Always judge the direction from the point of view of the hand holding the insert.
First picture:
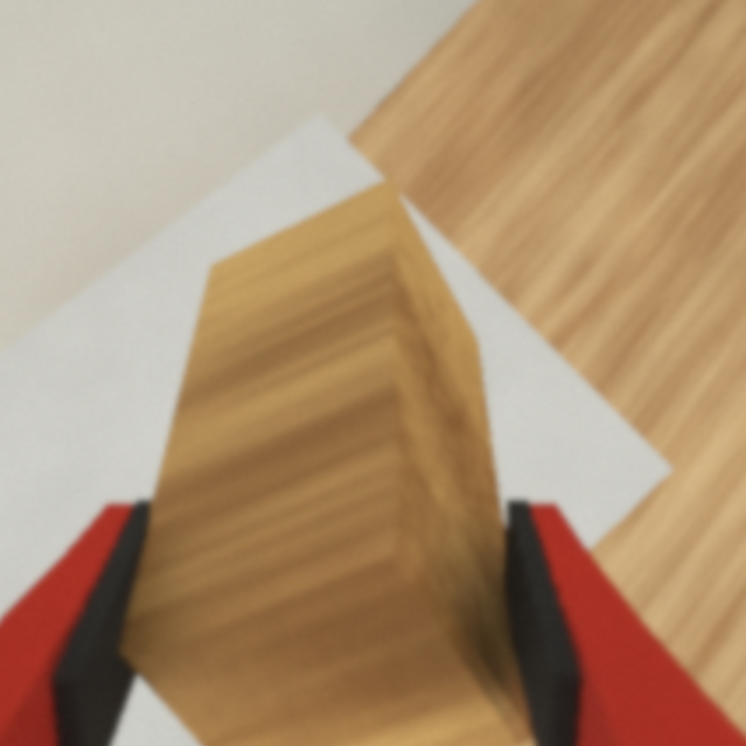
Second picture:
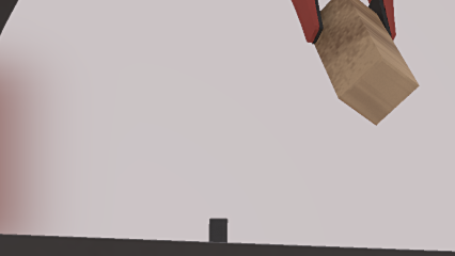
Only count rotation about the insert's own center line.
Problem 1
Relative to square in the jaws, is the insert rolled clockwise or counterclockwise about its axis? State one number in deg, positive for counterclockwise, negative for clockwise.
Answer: +28
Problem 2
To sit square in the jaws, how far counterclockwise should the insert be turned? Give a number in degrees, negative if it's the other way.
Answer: -28
